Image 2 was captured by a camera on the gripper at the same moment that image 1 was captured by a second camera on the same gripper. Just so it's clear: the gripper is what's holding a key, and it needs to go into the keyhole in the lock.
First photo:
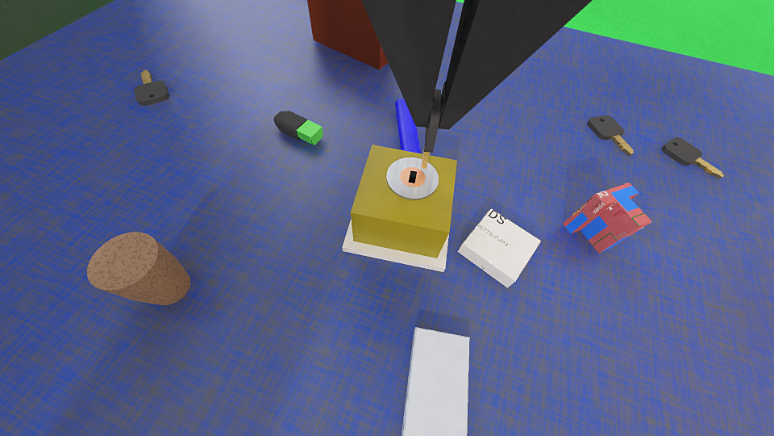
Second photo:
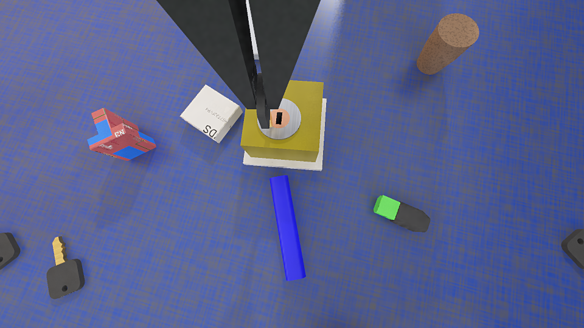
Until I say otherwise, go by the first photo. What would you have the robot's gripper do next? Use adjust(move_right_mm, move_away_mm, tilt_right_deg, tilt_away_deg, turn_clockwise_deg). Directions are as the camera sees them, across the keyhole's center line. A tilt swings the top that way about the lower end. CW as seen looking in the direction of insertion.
adjust(-4.5, -6.2, 2, 0, 5)
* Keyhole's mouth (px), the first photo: (412, 176)
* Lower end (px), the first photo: (423, 166)
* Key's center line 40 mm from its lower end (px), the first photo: (436, 102)
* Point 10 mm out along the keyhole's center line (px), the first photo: (415, 164)
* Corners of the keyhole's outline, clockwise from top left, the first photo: (410, 170), (417, 171), (414, 183), (408, 182)
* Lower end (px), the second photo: (270, 125)
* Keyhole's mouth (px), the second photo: (279, 118)
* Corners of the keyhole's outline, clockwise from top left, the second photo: (277, 112), (282, 112), (281, 124), (275, 124)
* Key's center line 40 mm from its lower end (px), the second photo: (261, 91)
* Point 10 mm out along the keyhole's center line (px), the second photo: (277, 111)
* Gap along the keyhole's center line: 2.3 mm
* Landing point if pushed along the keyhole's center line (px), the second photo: (270, 126)
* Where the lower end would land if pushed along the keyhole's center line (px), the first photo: (422, 169)
